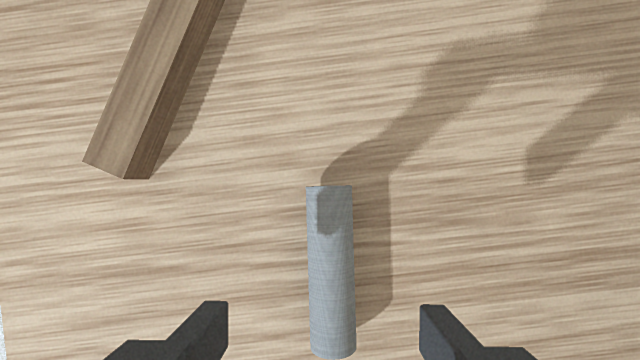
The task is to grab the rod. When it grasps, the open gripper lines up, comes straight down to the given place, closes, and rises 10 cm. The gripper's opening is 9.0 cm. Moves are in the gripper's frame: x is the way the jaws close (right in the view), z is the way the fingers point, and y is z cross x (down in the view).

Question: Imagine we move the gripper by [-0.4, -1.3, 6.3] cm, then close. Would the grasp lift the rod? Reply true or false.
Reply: true

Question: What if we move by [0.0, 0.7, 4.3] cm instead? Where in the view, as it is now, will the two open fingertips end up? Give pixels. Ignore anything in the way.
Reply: [251, 302] and [396, 304]

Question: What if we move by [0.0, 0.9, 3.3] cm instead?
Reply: [247, 312] and [400, 315]

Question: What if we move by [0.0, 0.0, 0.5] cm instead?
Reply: [232, 318] and [415, 322]
